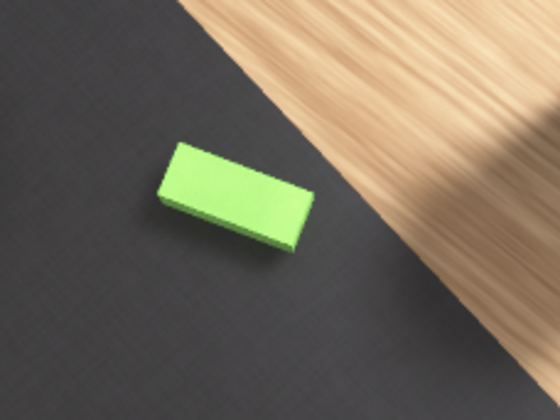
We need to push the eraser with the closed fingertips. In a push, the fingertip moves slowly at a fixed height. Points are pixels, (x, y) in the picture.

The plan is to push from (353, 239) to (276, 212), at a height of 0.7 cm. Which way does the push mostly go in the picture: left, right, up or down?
left

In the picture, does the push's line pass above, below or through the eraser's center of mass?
Through it

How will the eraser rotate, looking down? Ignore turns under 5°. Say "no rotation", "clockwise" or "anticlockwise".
no rotation
